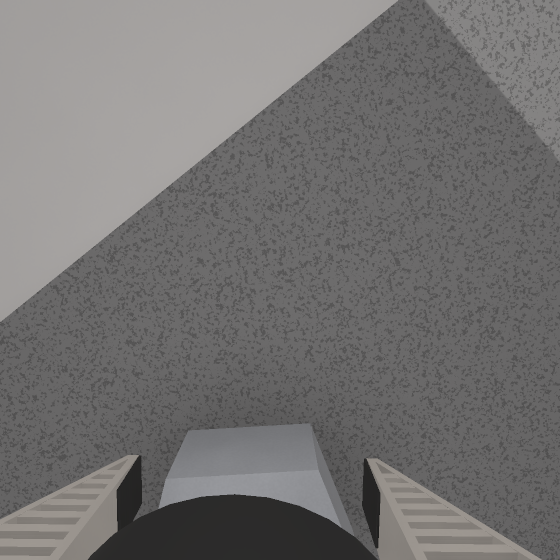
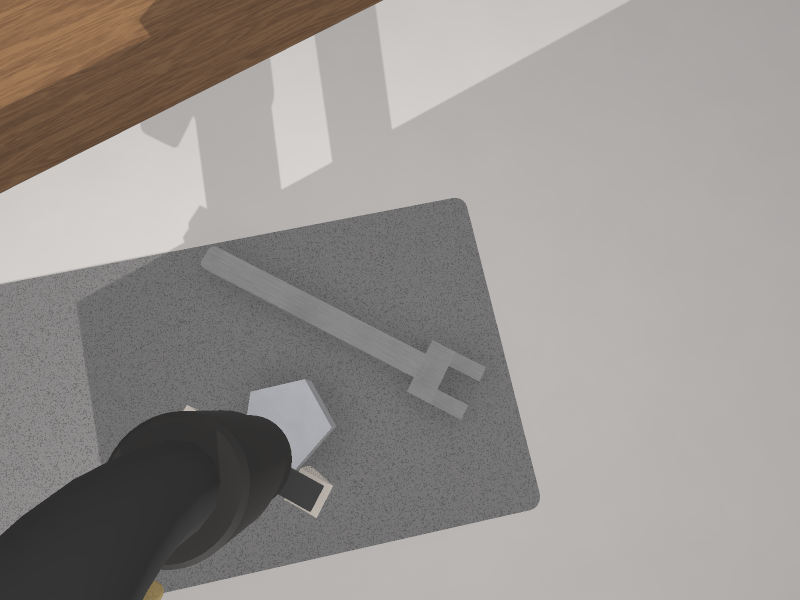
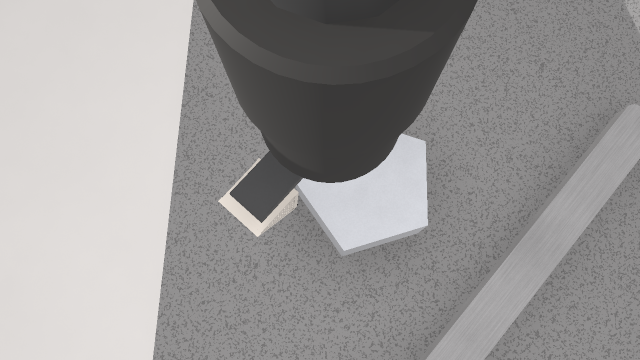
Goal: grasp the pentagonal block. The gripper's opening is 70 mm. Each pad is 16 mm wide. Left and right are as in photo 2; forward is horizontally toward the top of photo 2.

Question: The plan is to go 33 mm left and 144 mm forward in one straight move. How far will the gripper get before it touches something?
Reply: About 7 mm
